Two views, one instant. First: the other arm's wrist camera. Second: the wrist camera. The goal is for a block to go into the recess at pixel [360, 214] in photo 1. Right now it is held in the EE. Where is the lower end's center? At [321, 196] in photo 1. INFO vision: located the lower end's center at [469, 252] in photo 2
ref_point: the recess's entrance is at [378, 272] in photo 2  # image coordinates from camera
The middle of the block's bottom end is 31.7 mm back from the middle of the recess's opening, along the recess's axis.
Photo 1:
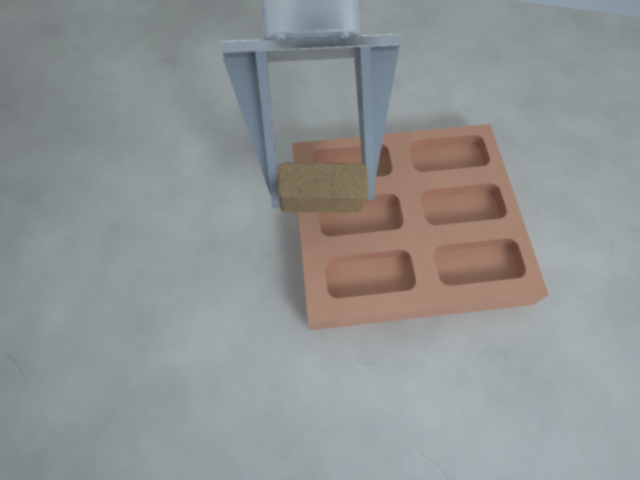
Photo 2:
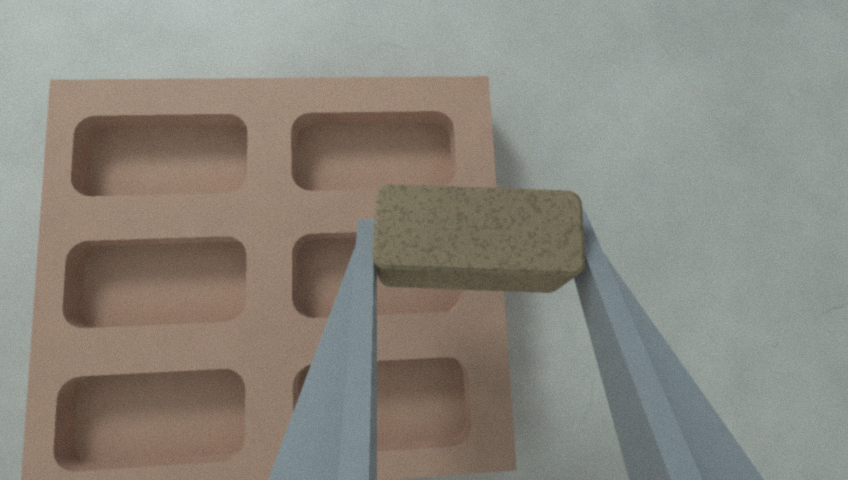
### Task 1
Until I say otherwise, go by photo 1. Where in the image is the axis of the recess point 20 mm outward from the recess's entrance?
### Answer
[362, 200]
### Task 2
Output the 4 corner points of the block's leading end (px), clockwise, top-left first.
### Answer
[282, 182], [360, 182], [361, 211], [281, 211]
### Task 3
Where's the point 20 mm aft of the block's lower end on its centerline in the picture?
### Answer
[323, 182]
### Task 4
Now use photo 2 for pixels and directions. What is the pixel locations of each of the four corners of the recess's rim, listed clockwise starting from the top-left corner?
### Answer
[291, 234], [459, 228], [464, 311], [292, 318]
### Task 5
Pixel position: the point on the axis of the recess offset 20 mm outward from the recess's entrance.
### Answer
[377, 265]
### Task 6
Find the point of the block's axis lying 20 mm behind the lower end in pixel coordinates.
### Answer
[477, 232]
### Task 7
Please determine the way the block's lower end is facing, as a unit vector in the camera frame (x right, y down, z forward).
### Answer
[-0.02, 0.28, 0.96]
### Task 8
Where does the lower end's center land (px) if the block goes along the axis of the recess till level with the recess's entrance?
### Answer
[454, 265]
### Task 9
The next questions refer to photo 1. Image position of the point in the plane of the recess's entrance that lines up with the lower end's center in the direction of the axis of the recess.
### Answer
[323, 220]
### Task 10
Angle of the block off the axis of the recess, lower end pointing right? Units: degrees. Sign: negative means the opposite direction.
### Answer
-4
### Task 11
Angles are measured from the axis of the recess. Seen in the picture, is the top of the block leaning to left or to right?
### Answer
right
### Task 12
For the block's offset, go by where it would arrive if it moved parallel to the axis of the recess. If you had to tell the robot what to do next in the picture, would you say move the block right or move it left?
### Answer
I'd say move it right.
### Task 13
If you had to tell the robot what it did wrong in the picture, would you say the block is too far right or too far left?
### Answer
I'd say it's too far left.
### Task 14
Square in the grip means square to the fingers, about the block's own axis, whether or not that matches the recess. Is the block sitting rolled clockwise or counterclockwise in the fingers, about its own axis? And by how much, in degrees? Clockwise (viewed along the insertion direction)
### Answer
clockwise, 5°
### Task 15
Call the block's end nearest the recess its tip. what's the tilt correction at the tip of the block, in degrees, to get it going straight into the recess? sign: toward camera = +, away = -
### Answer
+6°
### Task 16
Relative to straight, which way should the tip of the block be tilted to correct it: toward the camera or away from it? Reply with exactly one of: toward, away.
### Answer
toward
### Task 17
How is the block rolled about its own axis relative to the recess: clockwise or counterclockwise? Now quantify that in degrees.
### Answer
clockwise, 5°
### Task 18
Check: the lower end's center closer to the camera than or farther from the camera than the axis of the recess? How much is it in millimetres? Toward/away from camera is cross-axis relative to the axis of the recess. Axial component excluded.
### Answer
closer, 5 mm
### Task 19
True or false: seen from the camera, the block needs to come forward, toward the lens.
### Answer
False
